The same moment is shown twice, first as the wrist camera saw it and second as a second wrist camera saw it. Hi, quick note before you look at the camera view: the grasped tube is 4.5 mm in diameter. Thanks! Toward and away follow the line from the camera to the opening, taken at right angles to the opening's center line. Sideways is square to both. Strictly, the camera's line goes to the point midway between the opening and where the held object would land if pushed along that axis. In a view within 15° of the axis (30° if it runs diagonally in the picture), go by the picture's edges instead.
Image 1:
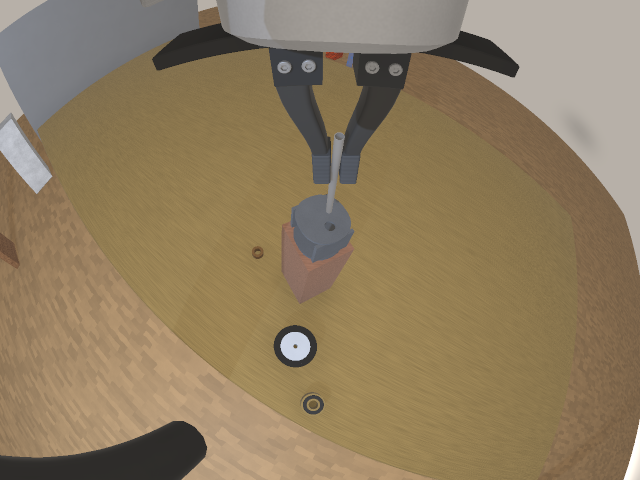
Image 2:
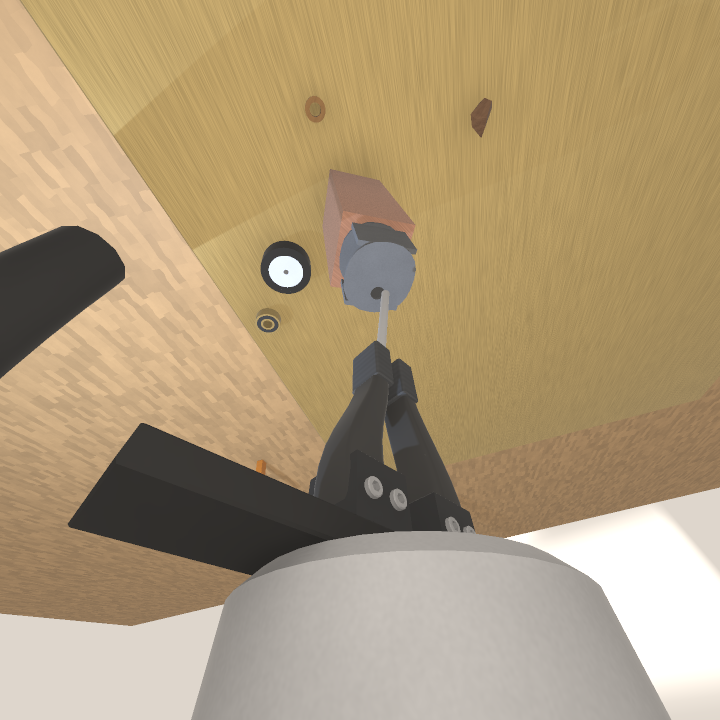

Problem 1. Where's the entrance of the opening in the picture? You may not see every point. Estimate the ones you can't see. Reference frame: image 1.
(330, 226)

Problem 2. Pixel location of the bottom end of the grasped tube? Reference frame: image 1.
(328, 210)

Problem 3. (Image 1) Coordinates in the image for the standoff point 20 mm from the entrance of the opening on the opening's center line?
(334, 211)

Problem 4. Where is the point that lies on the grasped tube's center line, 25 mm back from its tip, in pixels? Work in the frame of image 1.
(330, 197)

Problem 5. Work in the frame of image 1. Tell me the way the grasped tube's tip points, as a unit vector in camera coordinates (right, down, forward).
[-0.04, 0.25, 0.97]

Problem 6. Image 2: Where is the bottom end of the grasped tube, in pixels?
(385, 293)

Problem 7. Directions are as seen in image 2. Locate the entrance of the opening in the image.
(377, 293)

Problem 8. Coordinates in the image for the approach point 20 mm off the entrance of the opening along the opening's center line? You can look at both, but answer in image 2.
(384, 311)

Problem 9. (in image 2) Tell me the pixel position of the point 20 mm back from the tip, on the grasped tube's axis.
(383, 315)

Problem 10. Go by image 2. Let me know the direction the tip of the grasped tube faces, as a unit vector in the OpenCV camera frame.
[0.10, -0.74, 0.67]

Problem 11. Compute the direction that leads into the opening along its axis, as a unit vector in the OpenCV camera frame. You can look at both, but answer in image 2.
[-0.14, -0.67, 0.73]

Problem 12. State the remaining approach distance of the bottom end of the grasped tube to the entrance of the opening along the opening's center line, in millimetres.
11.9 mm

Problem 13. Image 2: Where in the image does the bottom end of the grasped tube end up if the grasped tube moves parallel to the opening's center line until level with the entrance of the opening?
(381, 283)

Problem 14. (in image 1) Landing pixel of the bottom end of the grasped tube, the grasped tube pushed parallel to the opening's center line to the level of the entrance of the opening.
(326, 218)

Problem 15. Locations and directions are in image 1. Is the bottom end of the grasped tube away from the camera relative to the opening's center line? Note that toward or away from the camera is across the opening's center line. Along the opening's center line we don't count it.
yes

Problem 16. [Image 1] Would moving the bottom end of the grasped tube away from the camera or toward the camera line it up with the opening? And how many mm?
5.2 mm toward

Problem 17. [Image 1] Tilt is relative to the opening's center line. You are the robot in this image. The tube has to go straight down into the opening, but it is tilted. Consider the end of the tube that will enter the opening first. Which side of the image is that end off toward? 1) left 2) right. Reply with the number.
2

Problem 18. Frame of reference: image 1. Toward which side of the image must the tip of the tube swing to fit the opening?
Left

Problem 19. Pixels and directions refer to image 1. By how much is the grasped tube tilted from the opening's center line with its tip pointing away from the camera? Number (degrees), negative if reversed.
14
